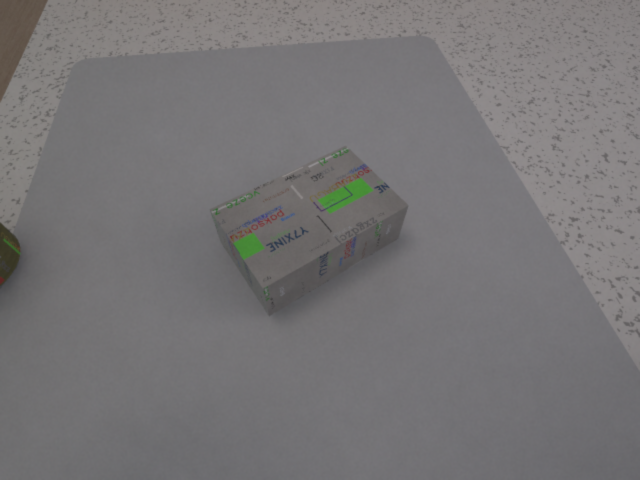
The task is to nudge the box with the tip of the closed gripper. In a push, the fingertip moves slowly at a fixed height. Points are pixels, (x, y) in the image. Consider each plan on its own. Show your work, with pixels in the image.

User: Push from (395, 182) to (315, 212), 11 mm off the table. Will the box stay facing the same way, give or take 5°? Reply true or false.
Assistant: Center of mass: (310, 224)
Looking along the push, its line passes 13 mm right of the center of mass.
Pushing on the right turns it counterclockwise.
Answer: false

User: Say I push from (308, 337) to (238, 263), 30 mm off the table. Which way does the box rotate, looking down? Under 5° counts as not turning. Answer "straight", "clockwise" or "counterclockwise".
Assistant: Center of mass: (310, 224)
Looking along the push, its line passes 58 mm left of the center of mass.
Pushing on the left turns it clockwise.
Answer: clockwise
